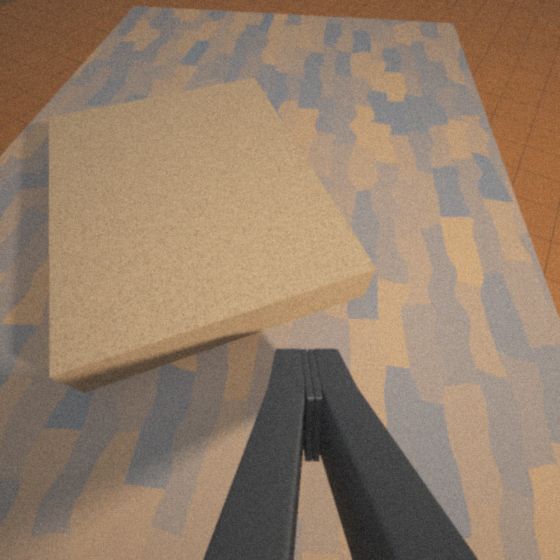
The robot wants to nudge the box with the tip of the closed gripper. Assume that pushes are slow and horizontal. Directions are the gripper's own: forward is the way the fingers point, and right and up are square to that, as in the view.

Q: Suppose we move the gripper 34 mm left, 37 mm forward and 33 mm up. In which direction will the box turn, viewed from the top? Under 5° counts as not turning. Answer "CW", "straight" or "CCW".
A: straight

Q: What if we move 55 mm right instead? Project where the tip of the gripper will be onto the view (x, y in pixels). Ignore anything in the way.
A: (449, 376)

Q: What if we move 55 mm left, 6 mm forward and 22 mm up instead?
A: (162, 314)
